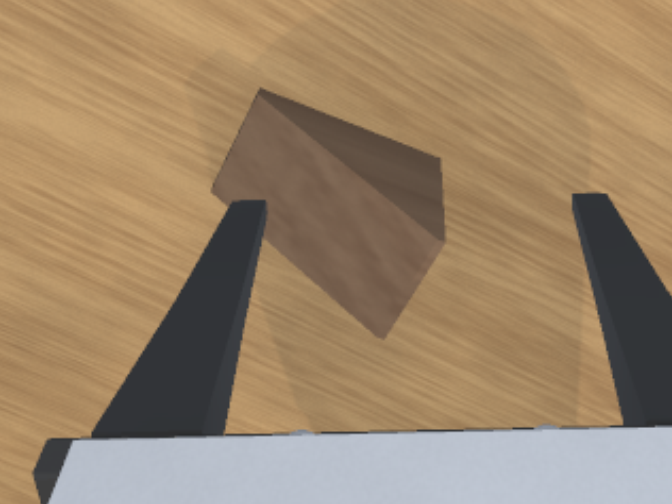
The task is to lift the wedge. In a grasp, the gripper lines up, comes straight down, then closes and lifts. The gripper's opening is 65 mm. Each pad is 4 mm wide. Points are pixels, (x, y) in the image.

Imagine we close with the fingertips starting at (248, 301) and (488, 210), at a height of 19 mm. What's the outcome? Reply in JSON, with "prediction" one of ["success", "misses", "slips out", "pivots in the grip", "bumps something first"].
{"prediction": "slips out"}
